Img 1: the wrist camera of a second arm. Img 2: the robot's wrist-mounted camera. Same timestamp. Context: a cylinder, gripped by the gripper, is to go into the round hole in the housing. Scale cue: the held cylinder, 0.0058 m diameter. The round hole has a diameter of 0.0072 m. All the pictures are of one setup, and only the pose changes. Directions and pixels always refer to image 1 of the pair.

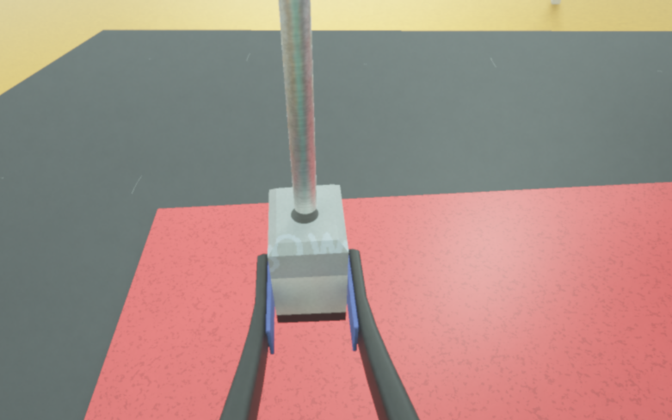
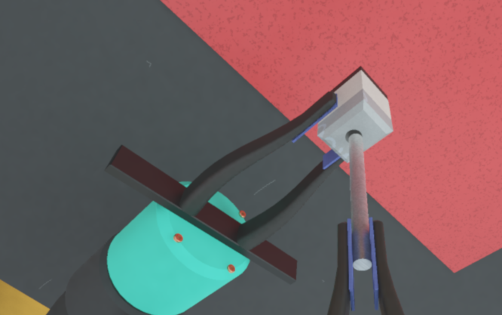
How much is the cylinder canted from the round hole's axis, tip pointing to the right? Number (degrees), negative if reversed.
0

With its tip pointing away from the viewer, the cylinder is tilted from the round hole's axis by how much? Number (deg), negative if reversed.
0

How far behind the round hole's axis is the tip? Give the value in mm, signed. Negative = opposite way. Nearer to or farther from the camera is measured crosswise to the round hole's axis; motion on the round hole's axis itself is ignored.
0.6
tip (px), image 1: (305, 206)
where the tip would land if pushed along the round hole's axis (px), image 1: (305, 212)
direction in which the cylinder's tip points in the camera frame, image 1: [0.10, 0.66, 0.74]

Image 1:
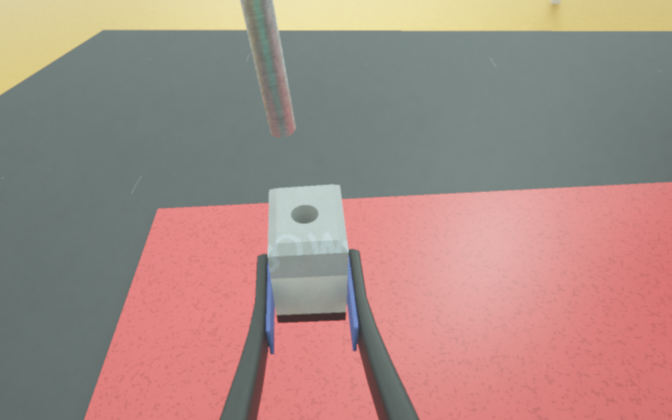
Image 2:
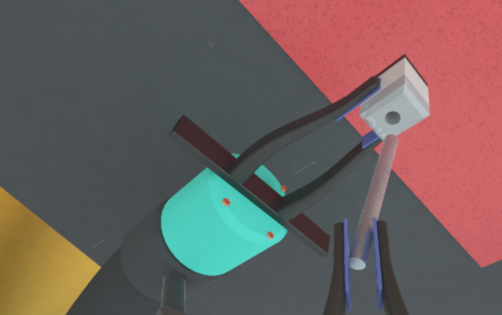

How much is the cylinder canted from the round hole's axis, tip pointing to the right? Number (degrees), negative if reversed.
5

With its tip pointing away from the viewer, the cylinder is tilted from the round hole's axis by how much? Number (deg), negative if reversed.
6

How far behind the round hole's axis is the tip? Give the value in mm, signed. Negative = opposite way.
2.8
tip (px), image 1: (282, 129)
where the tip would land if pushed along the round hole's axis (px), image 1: (289, 208)
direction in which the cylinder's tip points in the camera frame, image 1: [0.19, 0.57, 0.80]

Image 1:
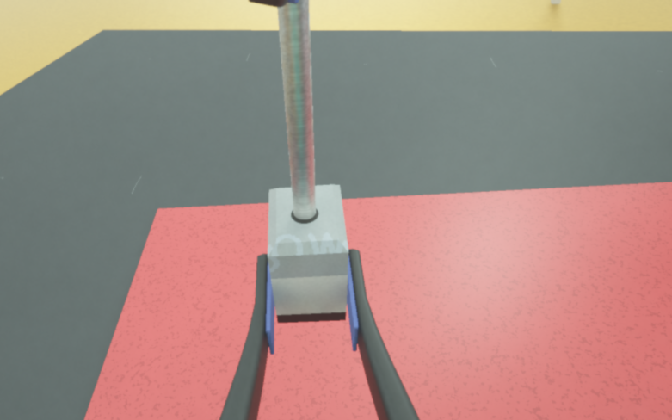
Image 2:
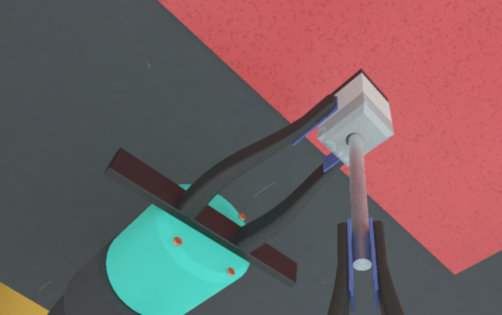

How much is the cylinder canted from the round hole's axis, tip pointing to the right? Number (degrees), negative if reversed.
0

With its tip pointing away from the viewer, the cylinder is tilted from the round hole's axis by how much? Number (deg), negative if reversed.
0

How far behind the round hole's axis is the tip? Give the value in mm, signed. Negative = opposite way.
0.7
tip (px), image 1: (304, 211)
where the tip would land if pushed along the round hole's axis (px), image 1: (304, 212)
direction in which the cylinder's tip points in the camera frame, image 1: [0.10, 0.66, 0.74]
